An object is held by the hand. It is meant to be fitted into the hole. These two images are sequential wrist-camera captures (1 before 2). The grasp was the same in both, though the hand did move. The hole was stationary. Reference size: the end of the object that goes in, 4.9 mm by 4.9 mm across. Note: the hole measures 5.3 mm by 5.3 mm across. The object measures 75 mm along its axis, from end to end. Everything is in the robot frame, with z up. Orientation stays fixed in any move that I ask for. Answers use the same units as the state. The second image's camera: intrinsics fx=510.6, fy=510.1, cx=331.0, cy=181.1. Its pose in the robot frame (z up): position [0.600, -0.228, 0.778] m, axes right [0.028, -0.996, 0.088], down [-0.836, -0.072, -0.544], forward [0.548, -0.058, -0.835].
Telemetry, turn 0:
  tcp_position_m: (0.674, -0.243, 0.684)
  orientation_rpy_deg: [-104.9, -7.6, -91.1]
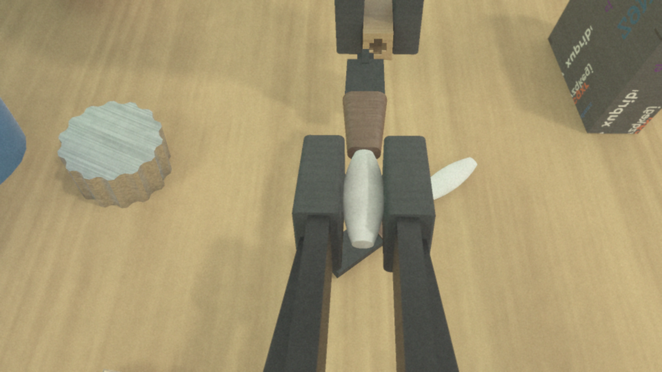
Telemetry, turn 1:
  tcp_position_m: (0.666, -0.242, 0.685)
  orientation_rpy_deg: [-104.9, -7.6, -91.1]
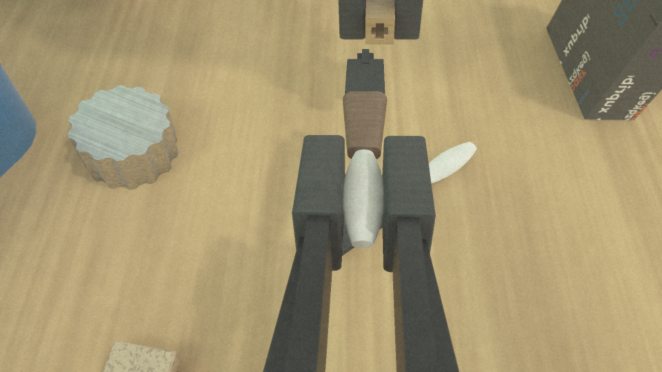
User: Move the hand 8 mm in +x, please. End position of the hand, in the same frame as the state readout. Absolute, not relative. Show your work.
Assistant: Now at (0.666, -0.242, 0.685)
Move by (0.008, 0.000, 0.000)
x: 0.666 + 0.008 = 0.674
y: -0.242 + 0.000 = -0.242
z: 0.685 + 0.000 = 0.685
Answer: (0.674, -0.242, 0.685)

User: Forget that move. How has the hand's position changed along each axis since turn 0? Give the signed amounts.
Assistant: (-0.008, 0.001, 0.001)
